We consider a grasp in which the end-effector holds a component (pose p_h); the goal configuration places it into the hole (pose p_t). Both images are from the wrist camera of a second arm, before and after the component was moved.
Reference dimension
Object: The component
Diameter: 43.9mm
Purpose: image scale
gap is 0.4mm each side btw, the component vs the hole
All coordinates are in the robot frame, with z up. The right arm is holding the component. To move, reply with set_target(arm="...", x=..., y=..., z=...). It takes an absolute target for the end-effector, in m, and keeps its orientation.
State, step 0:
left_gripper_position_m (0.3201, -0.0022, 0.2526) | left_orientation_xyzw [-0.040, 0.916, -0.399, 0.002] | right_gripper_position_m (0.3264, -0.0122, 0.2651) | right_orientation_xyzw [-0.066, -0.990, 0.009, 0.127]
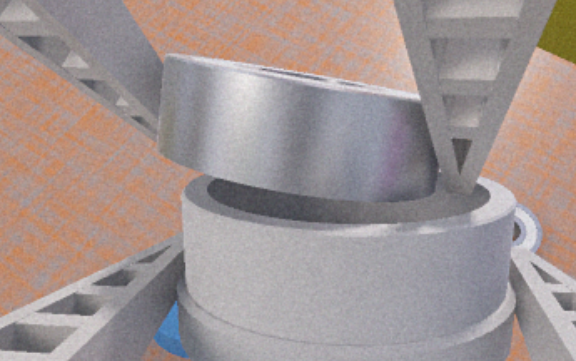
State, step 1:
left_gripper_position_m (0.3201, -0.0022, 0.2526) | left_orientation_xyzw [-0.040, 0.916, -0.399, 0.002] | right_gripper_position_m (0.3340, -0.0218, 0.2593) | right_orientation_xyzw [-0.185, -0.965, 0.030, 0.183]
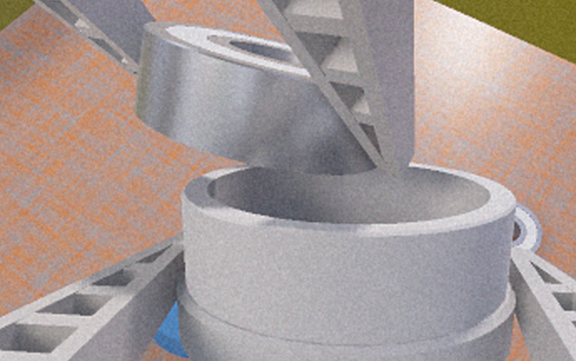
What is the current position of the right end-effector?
(0.3340, -0.0218, 0.2593)
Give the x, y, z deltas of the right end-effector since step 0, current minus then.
(0.0076, -0.0096, -0.0058)
